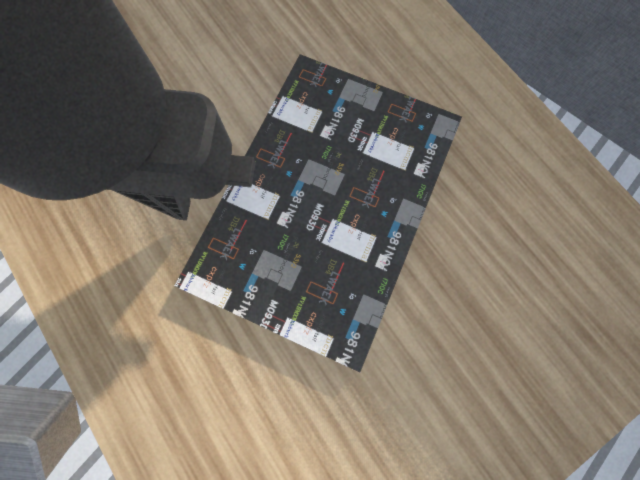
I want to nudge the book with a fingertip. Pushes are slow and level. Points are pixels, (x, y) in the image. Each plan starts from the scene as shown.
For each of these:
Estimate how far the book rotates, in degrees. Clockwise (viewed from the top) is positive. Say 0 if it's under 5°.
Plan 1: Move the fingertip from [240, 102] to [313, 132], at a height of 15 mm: 15
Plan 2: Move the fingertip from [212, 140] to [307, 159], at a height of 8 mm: 14
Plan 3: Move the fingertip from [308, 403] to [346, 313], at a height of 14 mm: -8
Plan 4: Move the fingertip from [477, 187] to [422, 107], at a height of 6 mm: -15
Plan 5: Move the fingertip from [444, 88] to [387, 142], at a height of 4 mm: 0
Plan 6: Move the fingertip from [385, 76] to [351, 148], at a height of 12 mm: 0
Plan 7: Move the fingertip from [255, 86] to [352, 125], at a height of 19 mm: 25
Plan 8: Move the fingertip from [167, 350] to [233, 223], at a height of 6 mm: 16
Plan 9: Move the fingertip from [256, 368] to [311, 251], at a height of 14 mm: 0
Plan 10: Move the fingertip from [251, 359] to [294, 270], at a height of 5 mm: 0
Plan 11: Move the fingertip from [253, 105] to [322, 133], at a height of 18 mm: 17
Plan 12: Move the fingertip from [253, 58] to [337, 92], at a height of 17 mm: 17
